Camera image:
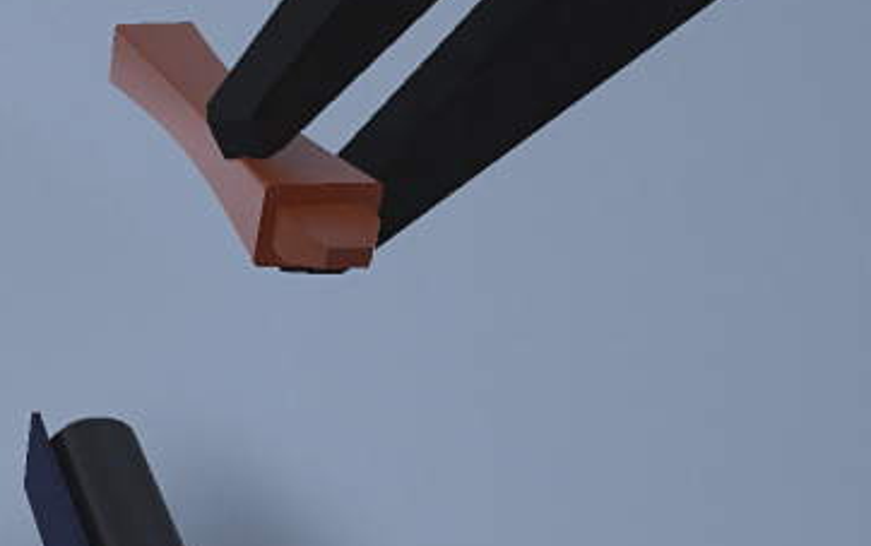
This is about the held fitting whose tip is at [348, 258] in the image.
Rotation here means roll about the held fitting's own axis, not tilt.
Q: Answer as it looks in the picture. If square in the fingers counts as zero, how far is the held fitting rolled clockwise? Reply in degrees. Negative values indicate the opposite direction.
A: 31
